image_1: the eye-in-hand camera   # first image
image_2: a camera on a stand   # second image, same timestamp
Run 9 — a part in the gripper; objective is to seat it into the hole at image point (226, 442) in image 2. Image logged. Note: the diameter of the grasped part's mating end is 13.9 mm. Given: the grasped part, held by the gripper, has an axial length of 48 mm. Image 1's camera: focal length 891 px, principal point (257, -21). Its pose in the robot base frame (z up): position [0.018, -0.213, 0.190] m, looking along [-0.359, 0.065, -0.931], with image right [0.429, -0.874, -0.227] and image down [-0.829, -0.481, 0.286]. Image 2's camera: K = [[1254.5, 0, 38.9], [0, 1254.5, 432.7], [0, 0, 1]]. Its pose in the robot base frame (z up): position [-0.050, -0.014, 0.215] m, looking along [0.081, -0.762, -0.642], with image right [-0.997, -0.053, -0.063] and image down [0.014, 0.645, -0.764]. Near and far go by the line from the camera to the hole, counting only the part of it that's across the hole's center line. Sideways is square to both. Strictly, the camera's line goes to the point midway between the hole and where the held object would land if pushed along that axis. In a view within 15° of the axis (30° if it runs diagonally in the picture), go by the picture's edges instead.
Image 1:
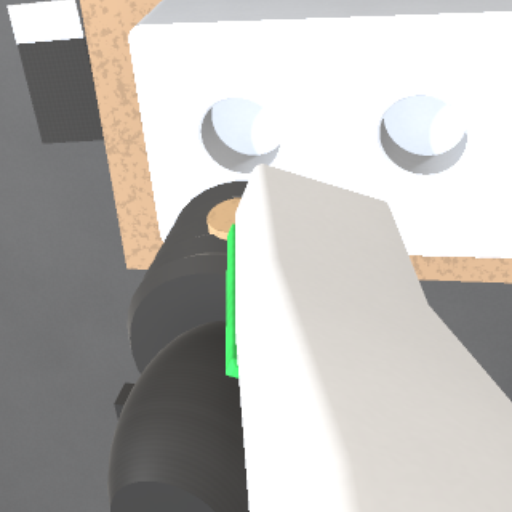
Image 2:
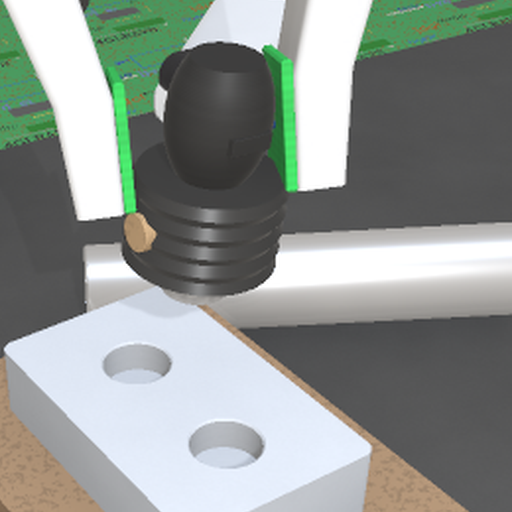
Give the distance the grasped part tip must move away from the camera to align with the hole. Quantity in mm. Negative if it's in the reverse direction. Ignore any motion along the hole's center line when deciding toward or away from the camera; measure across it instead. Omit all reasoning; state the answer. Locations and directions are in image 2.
-12.2
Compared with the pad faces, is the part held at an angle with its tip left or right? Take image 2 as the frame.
Left
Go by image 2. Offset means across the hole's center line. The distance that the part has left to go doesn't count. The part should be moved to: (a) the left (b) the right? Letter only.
b
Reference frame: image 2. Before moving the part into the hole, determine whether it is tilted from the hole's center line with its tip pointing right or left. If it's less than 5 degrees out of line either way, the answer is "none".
Left
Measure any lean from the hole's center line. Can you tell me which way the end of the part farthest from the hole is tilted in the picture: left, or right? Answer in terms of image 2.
Right
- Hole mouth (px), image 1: (239, 137)
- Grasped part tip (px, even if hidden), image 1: (282, 235)
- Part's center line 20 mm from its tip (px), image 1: (245, 331)
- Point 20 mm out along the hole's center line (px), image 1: (210, 191)
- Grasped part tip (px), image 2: (193, 286)
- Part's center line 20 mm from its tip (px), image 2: (206, 198)
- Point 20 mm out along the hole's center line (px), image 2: (229, 366)
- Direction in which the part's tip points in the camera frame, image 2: [-0.05, 0.76, 0.64]
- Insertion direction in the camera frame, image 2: [0.06, 0.76, 0.64]
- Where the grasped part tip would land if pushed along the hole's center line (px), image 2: (191, 405)
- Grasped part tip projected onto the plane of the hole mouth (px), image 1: (315, 143)
